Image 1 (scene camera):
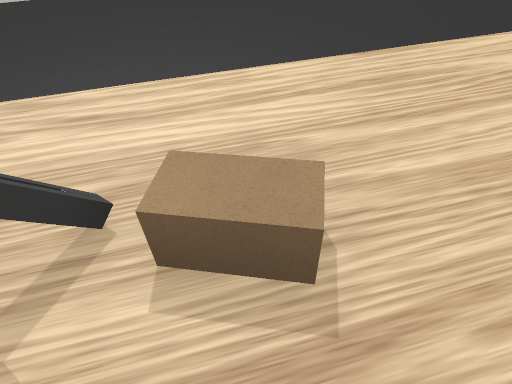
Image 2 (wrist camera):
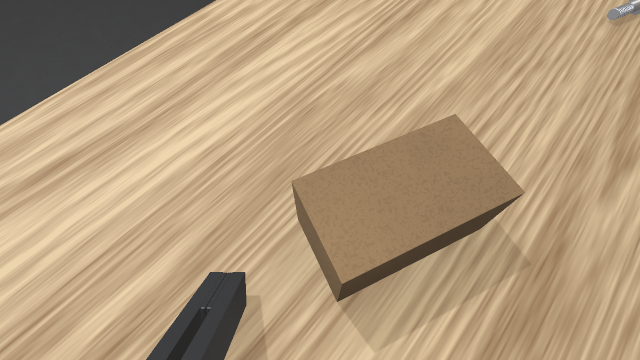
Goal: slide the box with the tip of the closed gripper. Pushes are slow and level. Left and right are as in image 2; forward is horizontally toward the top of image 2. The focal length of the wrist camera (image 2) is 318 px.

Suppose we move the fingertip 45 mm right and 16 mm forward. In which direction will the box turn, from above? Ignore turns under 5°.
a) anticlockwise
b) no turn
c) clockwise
b

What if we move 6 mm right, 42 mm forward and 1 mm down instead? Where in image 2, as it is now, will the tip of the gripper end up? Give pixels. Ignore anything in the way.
(253, 198)

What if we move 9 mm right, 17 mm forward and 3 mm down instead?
(255, 251)

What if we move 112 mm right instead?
(497, 288)
